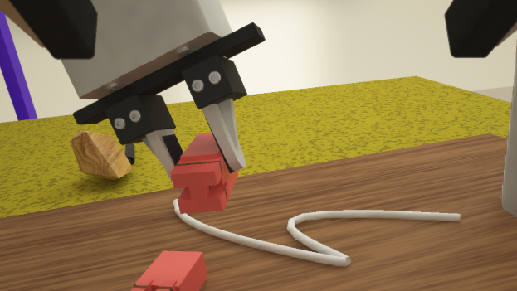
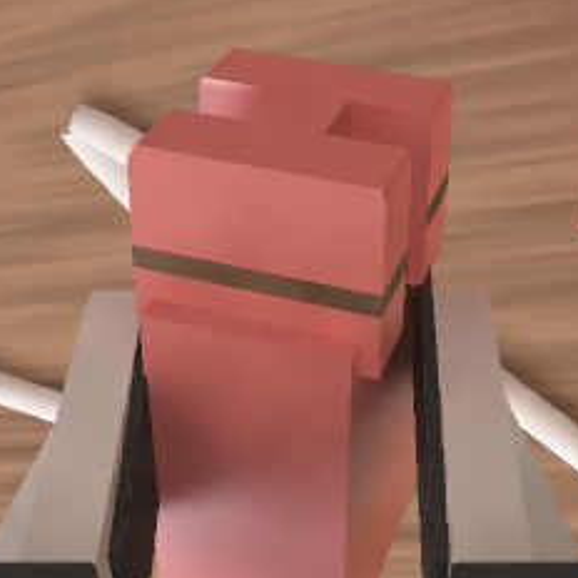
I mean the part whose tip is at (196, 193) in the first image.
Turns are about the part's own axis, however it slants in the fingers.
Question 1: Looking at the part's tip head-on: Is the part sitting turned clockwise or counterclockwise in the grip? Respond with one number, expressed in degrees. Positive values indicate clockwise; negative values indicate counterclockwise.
+18
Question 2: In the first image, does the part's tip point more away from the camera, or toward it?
Toward
